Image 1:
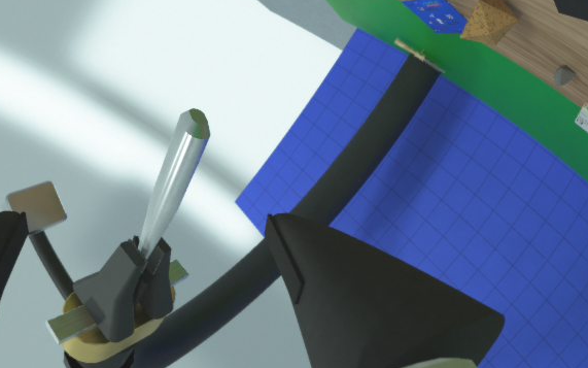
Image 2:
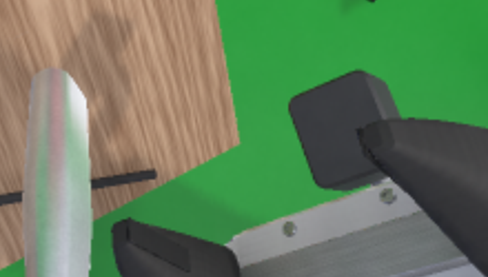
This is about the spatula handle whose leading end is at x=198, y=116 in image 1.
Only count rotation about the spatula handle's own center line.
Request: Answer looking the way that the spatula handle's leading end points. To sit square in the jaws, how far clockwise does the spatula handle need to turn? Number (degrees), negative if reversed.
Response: 26.9
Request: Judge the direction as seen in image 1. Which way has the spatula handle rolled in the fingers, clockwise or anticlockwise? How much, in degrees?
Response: clockwise, 26.9 degrees
